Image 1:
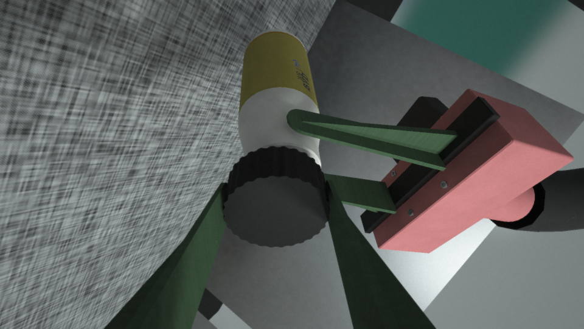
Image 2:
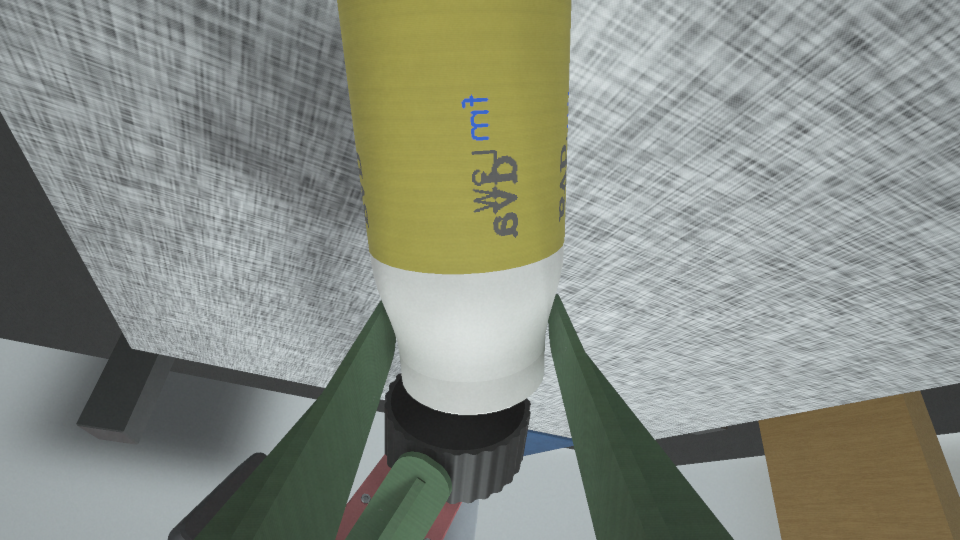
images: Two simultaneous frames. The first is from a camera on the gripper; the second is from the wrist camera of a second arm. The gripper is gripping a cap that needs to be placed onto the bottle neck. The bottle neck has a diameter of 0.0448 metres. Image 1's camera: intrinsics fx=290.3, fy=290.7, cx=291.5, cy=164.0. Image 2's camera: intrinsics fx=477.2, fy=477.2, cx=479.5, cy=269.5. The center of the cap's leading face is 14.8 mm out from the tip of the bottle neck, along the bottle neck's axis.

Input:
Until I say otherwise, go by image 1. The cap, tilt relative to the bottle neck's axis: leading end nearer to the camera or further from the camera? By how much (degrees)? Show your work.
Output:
If it were straight, the cap would be seen about 52° from end-on
It's seen about 44° from end-on
Its back end leans 52 - 44 = 8° nearer to the camera, so its leading end points further from the camera
Answer: further, 8 deg
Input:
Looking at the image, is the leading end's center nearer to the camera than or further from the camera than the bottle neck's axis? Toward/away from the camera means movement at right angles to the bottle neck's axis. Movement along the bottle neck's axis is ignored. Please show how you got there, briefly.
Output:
Image 1: leading end at [276, 184], bottle neck at [282, 172]
Image 2: leading end at [458, 398], bottle neck at [473, 370]
Let g be the gap along the axis, d the offset away from image 1's camera, and s the offset to the right in image 1
s ≈ -3.4 mm
In image 1 it looks 6.3 mm out along the axis: 0.76 g + 0.65 d + 0.01 s = 6.3
In image 2 it looks -5.5 mm across the axis (right is positive): 0.91 d - 0.41 s = -5.5
Solving: g = 14.8 mm, d = -7.6 mm
Answer: nearer
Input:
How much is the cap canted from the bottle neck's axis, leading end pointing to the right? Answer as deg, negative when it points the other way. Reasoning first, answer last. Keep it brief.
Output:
Leading end at [276, 184]
20 mm back along its center line: [277, 214]
If it were straight, that would be at [278, 218]
The difference has a component of 0.9 px to the left
At about 2.15 px/mm, that's 0.9 / 2.15 = 0.4 mm
Its back end leans asin(0.4 / 20) = 1° that way, so its leading end points to the right
Answer: 1
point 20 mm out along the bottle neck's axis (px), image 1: [284, 201]
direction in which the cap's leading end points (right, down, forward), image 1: [-0.05, -0.64, 0.77]
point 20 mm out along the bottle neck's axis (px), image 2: [475, 422]
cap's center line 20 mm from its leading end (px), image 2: [454, 442]
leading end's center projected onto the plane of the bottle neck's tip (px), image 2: [456, 361]
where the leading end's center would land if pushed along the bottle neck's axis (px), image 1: [275, 163]
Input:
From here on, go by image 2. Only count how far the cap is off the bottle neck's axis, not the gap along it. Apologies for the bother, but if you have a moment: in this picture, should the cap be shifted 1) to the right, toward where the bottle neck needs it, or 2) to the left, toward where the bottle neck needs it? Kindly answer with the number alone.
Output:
1
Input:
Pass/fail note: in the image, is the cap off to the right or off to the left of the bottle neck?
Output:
Off to the left
